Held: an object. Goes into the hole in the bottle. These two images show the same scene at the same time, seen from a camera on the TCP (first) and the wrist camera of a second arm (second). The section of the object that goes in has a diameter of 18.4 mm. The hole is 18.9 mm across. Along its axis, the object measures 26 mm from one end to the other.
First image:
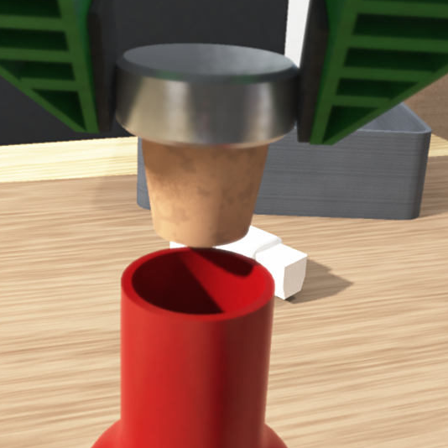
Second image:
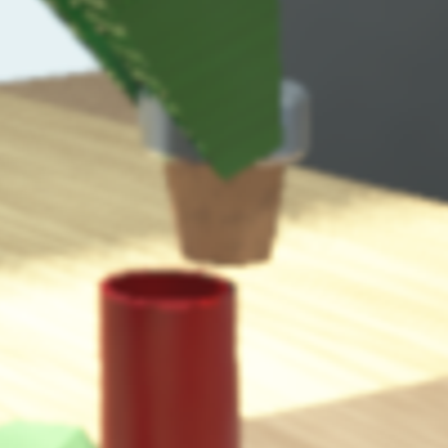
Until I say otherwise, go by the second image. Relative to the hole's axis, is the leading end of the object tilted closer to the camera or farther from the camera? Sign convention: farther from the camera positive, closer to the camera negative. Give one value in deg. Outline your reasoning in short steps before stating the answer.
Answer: If it were straight, the object would be seen about 75° from end-on
It's seen about 75° from end-on
Its back end leans 75 - 75 = 0°
So: 0

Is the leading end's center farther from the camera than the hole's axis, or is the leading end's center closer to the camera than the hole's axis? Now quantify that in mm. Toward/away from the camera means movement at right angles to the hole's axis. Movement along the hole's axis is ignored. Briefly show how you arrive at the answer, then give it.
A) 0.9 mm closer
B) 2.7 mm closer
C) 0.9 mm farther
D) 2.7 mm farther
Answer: The second image: leading end at [225, 255], hole at [167, 285]
The first image: leading end at [201, 226], hole at [198, 279]
Let g be the gap along the axis, d the offset away from the second image's camera, and s the offset to the right in the second image
s ≈ 8.9 mm
In the second image it looks 4.6 mm out along the axis: 0.96 g + 0.27 d = 4.6
In the first image it looks 0.1 mm across the axis (right is positive): -0.95 d + 0.3 s = 0.1
Solving: g = 4.0 mm, d = 2.7 mm
So: D
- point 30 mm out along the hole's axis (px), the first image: [207, 70]
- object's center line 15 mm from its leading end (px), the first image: [205, 131]
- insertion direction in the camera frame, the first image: [-0.05, 0.95, 0.31]
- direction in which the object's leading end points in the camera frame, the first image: [-0.05, 0.95, 0.31]
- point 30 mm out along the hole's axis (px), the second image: [165, 89]
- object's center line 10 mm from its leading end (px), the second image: [224, 190]
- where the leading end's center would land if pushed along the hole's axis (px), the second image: [226, 282]
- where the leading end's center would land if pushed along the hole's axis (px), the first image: [200, 250]
